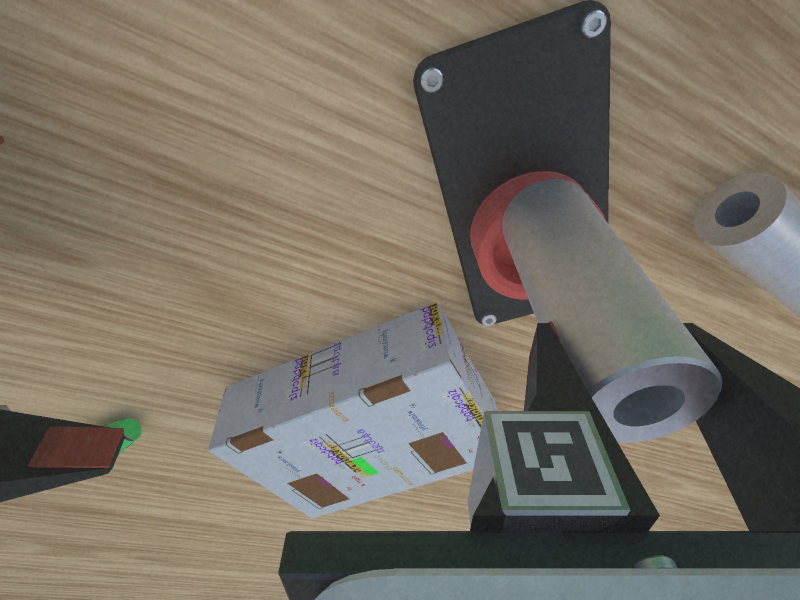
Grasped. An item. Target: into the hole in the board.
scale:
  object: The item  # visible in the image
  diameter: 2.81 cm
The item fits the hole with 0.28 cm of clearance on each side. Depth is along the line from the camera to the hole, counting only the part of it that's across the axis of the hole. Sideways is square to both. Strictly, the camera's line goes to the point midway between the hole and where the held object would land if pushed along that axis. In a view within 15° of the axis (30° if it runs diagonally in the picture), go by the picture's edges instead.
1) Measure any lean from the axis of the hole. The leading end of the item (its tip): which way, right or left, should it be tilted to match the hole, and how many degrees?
Left, 2°
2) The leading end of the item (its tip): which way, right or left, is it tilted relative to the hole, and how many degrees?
Right, 2°
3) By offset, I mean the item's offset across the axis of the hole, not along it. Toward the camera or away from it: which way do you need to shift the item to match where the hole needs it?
Away
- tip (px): (545, 219)
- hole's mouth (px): (542, 250)
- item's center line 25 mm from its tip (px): (570, 264)
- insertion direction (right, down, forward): [-0.07, -0.65, 0.76]
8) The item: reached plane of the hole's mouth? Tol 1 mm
yes
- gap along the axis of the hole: 1.0 mm
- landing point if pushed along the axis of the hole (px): (544, 217)
